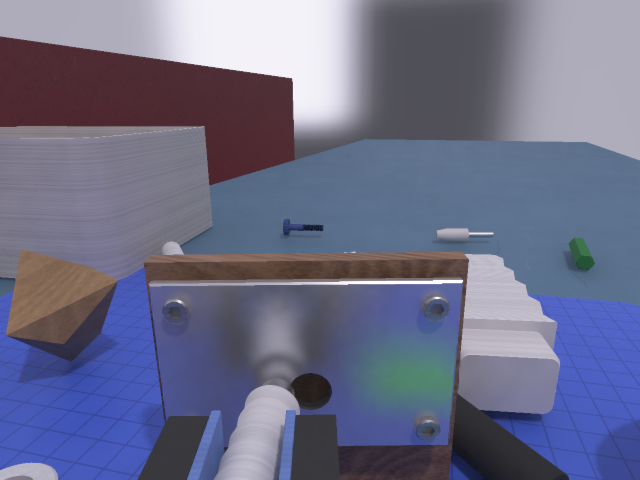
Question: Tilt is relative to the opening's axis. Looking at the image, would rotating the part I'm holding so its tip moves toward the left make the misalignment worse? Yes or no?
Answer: No
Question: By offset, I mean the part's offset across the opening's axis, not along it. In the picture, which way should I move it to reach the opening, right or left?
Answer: right
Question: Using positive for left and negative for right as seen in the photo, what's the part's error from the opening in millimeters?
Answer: +7.1 mm
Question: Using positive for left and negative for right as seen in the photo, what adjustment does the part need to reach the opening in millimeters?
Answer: -7.1 mm
